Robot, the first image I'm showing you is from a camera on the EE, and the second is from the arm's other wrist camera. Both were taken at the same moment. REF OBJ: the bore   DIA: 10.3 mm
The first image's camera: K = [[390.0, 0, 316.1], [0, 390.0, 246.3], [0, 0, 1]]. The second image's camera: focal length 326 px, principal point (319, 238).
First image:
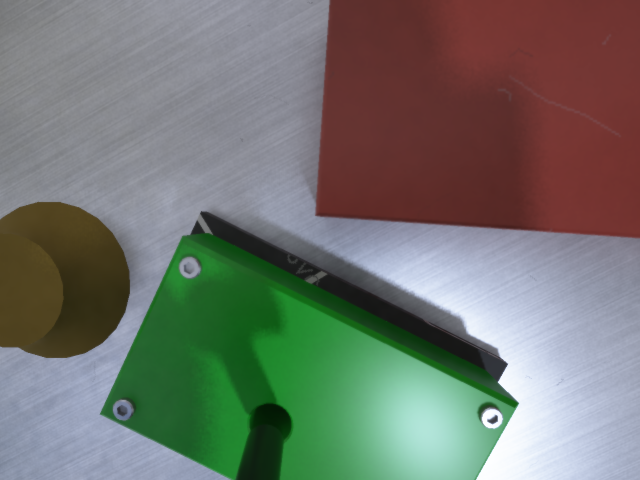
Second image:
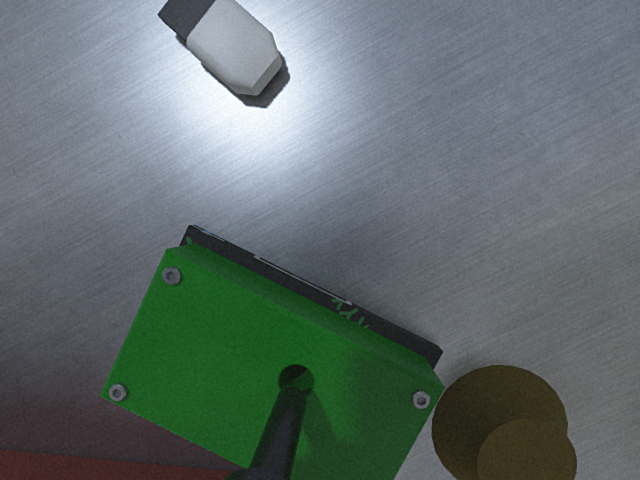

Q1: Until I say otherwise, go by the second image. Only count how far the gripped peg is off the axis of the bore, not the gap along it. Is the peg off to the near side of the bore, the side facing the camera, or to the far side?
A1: far
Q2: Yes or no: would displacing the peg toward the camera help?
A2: Yes
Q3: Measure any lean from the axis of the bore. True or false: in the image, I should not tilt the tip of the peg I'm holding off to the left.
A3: False
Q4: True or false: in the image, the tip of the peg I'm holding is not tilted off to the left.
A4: True
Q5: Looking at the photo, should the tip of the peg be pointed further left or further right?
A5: It should be pointed further left.
